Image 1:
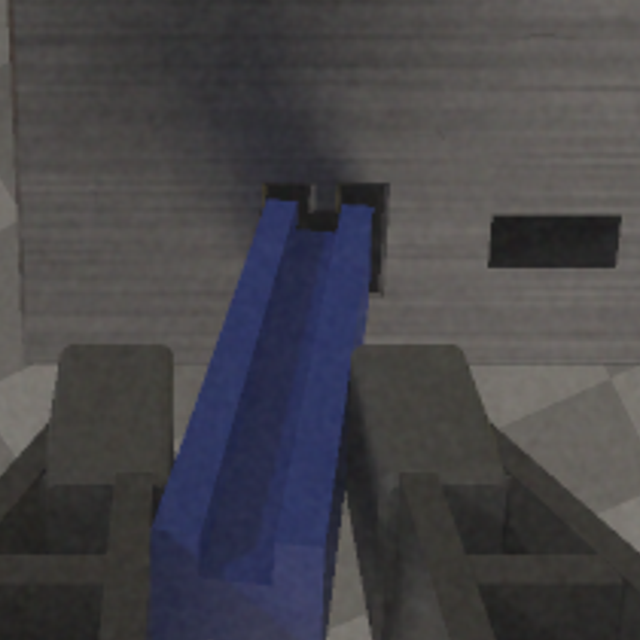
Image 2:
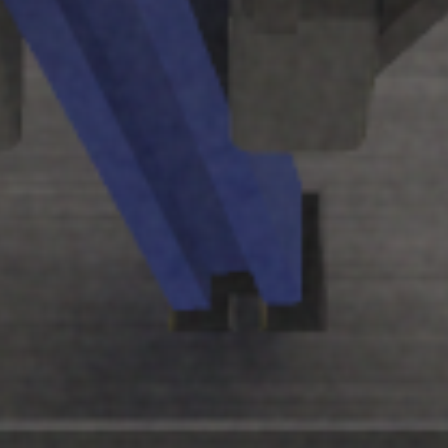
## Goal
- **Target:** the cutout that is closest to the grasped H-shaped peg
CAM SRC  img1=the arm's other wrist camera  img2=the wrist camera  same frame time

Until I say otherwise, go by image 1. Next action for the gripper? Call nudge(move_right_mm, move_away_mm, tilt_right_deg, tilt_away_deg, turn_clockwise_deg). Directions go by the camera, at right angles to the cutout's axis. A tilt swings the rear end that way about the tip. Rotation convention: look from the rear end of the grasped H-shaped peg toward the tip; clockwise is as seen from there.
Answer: nudge(0.7, 0.2, 9, 5, 0)

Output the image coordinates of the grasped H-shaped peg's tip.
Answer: (317, 252)

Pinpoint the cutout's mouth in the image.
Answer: (323, 241)

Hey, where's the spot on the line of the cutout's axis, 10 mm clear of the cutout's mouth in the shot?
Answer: (335, 296)

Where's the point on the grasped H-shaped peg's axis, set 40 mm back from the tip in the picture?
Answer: (256, 522)

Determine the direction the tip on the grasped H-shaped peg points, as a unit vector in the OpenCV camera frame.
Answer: [0.18, -0.26, 0.95]

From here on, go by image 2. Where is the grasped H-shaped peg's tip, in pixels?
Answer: (237, 246)

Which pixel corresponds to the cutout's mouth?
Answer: (247, 257)

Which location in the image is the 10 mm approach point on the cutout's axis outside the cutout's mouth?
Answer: (249, 202)

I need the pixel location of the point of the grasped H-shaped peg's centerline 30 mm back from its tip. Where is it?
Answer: (142, 24)

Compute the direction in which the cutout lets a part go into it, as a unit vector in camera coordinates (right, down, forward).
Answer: [0.00, 0.27, 0.96]

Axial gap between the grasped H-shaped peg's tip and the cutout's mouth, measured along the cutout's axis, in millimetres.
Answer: 2 mm

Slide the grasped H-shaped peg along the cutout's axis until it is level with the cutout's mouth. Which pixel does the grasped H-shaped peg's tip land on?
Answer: (237, 257)

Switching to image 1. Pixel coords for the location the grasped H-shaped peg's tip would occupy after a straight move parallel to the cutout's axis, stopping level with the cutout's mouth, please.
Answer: (315, 241)
